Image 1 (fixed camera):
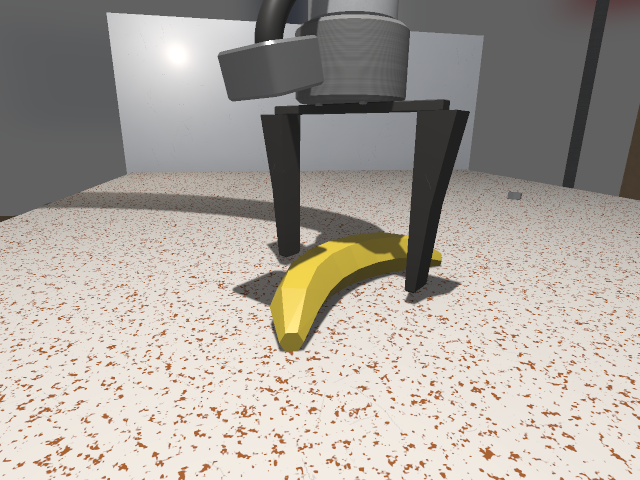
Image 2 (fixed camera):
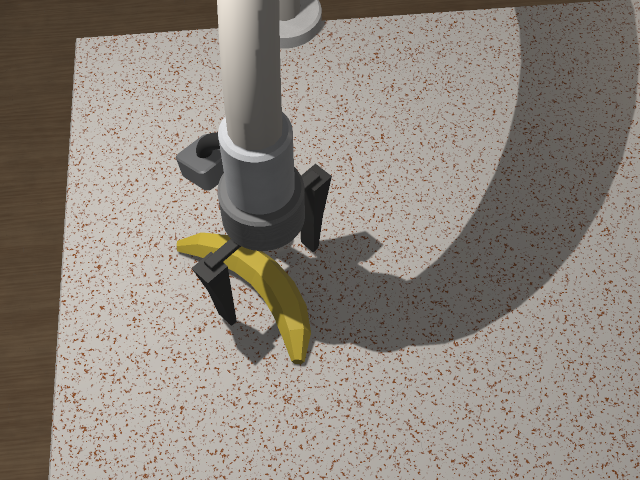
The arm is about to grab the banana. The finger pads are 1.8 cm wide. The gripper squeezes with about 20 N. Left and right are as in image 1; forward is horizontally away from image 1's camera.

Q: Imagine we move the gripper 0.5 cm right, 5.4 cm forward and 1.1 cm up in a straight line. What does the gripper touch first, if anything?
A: The banana
